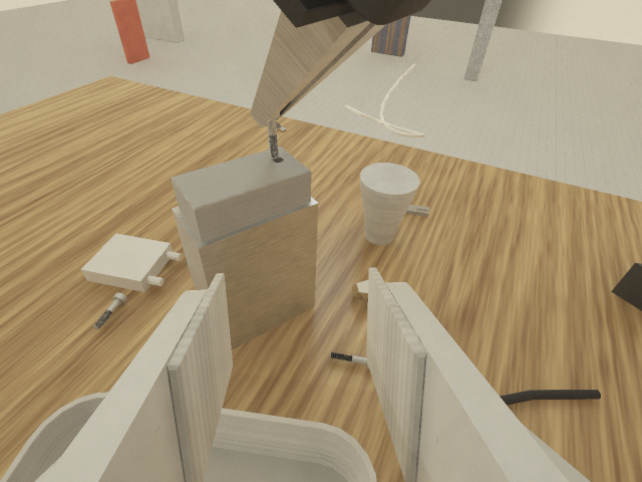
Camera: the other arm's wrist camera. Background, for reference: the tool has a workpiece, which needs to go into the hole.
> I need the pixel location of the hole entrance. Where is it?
(278, 159)

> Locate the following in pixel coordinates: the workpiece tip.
(274, 156)

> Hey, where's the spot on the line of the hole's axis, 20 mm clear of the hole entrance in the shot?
(276, 126)

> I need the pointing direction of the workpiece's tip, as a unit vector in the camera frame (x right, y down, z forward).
[-0.01, 0.73, 0.69]

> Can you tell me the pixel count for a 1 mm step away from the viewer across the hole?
0.9

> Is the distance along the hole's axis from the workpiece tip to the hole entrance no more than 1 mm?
yes

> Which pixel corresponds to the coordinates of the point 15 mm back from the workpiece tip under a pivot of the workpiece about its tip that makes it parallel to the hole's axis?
(273, 132)

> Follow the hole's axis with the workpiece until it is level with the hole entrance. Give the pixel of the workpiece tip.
(274, 158)

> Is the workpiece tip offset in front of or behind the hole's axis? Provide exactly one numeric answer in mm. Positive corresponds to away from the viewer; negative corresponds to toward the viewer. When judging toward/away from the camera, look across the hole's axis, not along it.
2

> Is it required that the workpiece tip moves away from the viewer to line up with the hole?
no
